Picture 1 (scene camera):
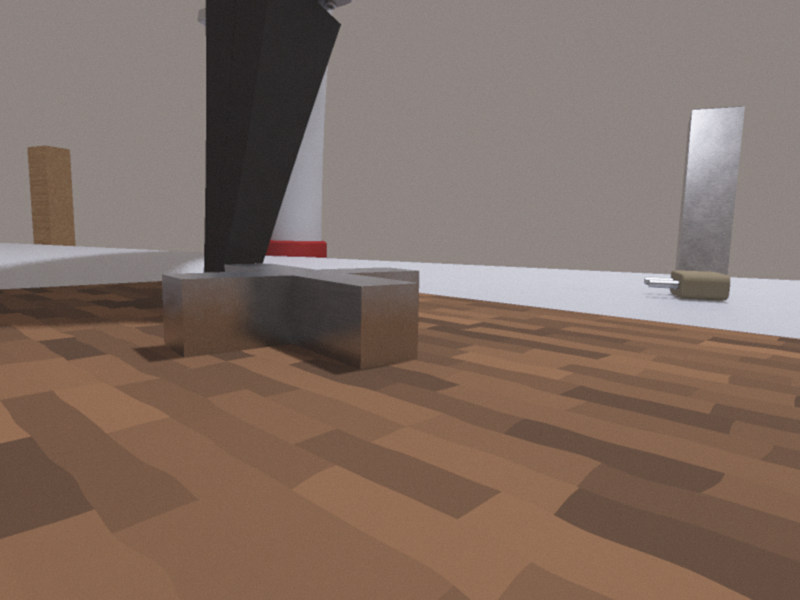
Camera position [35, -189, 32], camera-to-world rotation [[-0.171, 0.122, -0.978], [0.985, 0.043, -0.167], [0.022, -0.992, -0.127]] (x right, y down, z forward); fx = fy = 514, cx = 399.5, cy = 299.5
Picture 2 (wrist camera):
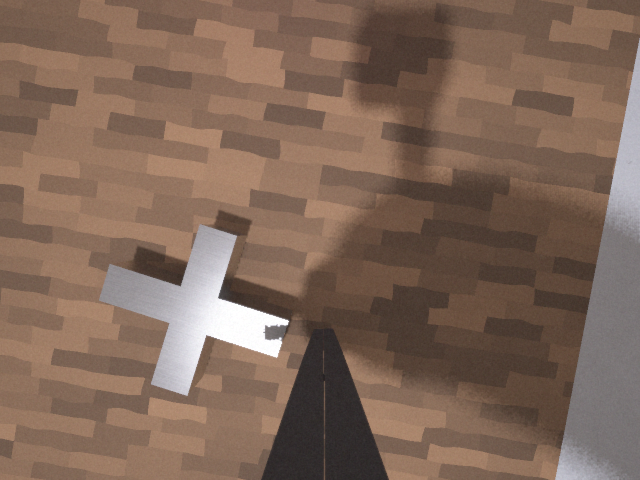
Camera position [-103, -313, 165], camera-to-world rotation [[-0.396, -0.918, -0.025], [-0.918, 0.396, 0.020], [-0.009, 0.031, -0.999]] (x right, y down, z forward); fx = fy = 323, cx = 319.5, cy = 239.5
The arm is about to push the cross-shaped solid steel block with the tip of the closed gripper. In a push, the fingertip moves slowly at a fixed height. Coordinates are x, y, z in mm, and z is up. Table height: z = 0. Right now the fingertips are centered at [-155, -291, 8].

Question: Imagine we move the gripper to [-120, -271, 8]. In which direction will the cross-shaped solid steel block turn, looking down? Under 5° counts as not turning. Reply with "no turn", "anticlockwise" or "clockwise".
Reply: anticlockwise

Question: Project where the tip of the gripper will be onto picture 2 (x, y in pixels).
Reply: [257, 294]
